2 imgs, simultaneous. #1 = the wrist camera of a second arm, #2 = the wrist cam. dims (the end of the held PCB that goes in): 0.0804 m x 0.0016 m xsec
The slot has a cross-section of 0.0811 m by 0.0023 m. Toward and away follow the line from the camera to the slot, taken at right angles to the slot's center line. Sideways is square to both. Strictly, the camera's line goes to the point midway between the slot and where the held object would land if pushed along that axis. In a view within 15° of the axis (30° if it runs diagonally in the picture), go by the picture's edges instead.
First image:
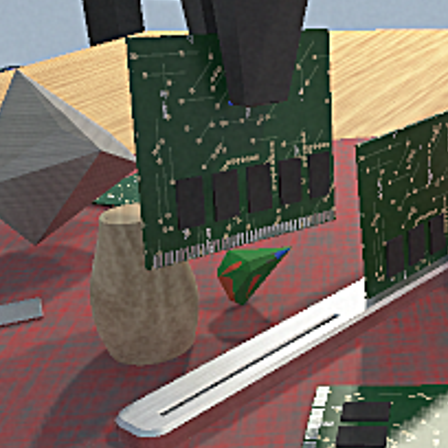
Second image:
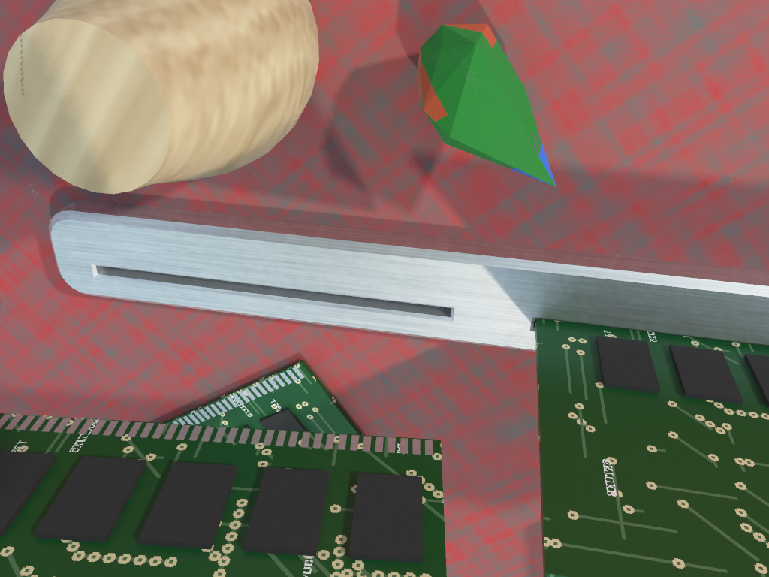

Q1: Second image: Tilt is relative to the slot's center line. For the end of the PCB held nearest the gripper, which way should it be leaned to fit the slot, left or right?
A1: left

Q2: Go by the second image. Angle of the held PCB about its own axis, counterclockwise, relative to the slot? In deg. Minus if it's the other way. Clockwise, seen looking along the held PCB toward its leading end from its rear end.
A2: 0

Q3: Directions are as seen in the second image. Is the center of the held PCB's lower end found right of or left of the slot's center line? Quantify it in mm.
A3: Right, 2.5 mm

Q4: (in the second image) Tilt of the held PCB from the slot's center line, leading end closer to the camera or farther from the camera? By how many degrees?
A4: Farther, 6°
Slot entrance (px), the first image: [256, 359]
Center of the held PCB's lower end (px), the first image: [249, 242]
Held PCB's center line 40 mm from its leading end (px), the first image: [242, 118]
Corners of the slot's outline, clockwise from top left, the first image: [161, 410], [331, 315], [336, 316], [166, 413]
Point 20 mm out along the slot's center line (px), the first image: [250, 306]
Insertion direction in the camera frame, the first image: [0.07, 0.93, 0.37]
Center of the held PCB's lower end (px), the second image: [198, 428]
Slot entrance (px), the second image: [266, 291]
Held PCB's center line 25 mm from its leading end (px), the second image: [143, 550]
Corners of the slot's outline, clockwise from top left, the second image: [98, 267], [445, 309], [445, 318], [100, 276]
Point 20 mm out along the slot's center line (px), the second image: [233, 344]
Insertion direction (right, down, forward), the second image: [0.17, -0.50, 0.85]
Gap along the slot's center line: 42.0 mm
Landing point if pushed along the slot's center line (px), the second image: [276, 296]
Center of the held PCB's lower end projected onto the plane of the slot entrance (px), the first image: [263, 357]
